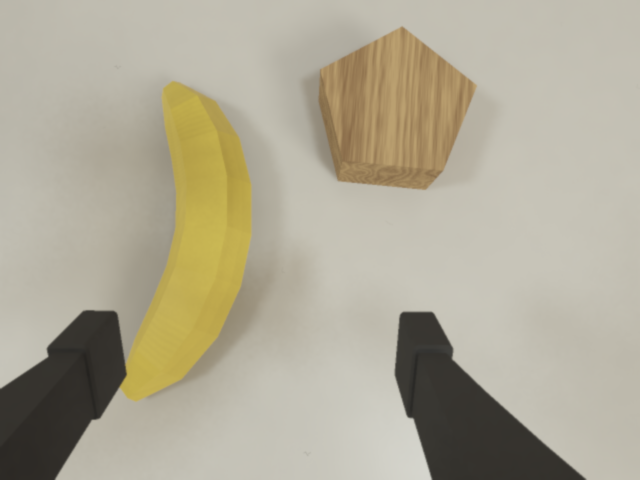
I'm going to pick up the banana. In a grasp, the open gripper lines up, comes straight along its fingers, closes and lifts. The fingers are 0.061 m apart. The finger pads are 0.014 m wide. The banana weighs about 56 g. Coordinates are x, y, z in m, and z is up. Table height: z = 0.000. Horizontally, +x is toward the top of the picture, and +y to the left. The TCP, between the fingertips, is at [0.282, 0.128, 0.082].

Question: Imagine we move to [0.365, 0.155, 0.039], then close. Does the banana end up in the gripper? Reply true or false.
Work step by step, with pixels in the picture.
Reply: Open fingertips: [114, 92] and [289, 96]
Their height above the table: 0.039 m
Way in: clear.
Between the pads: nothing. They close 0.015 m short of it.
Answer: false
